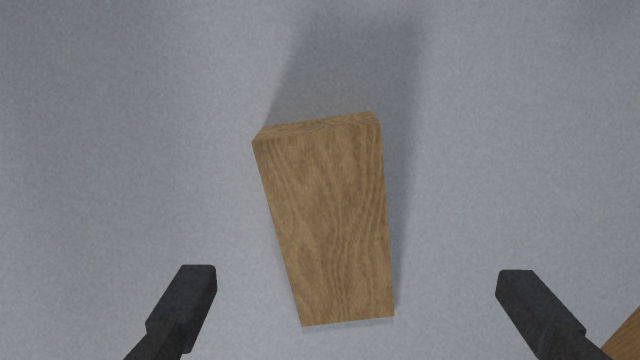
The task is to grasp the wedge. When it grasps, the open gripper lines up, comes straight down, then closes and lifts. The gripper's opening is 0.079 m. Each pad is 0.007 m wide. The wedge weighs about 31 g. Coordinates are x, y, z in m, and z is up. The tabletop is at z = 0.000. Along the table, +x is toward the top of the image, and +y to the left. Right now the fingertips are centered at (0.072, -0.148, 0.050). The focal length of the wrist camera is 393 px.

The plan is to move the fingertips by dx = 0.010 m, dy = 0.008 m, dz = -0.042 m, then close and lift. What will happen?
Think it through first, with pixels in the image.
Open fingertips: (223, 192) and (432, 195)
Their height above the table: 0.008 m
Way in: clear.
The fingers overlap it by 0.012 m from their tips.
Width at the pads: 0.042 m
Once gripped, the pads press on it about 10° from head-on.
Weight: about 31 g
Center of mass: (329, 208), 0.006 m horizontally from the middle of where it's gripped
The pads can hold that.
Answer: It's held firmly, and lifts cleanly.
